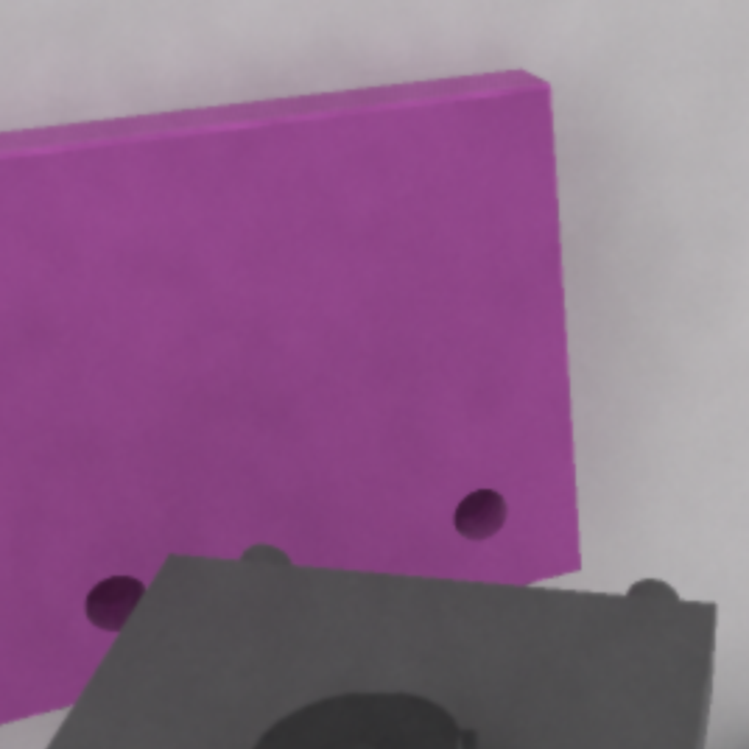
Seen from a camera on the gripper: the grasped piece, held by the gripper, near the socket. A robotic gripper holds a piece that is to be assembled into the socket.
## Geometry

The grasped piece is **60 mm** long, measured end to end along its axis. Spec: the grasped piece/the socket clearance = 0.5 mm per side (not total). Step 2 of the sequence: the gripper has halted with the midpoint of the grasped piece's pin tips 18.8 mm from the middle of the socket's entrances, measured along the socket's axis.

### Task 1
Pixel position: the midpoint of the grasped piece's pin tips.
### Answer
(460, 579)

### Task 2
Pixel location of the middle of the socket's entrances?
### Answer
(308, 557)

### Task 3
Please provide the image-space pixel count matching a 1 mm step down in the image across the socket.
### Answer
8.0

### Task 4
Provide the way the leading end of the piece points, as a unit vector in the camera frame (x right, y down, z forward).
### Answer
[0.07, -0.52, 0.85]

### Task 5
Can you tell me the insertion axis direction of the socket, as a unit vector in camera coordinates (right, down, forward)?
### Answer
[-0.48, -0.35, 0.81]

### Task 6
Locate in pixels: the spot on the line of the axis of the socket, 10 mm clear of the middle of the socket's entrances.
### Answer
(332, 596)

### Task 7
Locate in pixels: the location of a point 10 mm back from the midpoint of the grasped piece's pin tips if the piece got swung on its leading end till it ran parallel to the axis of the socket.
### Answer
(493, 623)

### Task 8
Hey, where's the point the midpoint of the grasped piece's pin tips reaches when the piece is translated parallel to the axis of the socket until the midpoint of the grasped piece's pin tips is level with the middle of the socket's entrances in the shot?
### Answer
(405, 507)

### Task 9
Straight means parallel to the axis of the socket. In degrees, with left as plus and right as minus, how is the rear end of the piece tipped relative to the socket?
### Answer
+32°

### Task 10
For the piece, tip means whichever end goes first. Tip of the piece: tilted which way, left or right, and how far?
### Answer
32° to the right

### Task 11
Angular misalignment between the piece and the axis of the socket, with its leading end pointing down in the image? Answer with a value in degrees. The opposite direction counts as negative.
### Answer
-8

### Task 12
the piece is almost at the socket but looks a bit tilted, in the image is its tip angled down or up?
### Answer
its tip is angled up.

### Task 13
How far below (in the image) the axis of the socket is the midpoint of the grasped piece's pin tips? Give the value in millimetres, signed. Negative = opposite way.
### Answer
-3.4

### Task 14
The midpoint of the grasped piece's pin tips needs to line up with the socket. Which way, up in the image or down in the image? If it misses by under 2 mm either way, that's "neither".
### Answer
Down

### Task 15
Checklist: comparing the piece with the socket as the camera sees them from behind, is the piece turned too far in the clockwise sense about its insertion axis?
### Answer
Yes

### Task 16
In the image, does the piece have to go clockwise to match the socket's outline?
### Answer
No.
